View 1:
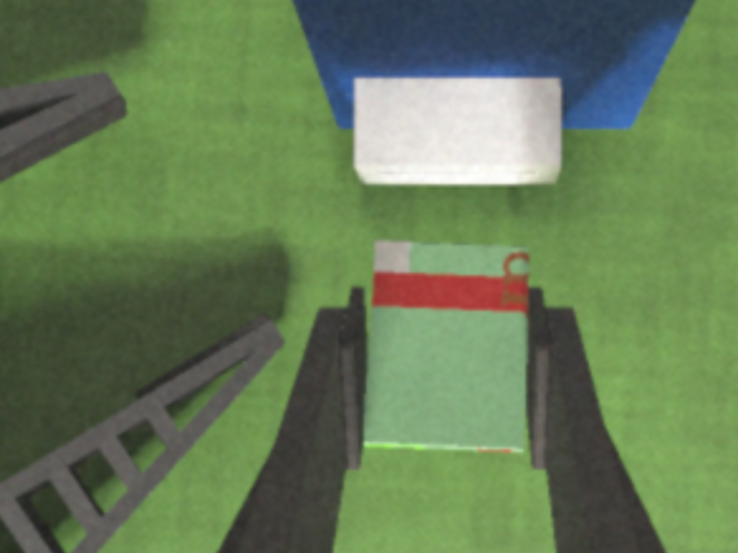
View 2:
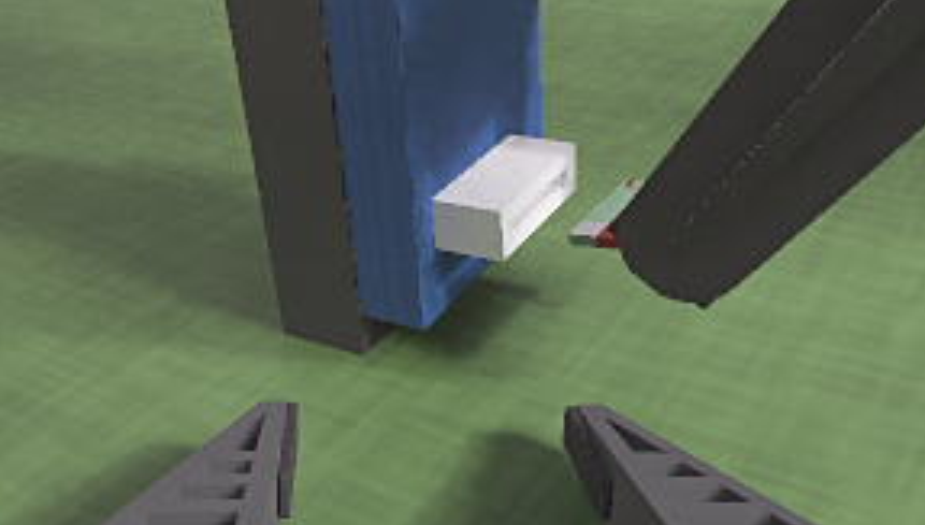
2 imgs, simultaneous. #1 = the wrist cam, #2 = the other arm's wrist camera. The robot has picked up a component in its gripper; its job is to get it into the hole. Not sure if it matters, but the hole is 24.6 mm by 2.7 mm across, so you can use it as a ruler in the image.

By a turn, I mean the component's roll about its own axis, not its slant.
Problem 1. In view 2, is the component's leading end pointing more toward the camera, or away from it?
Away
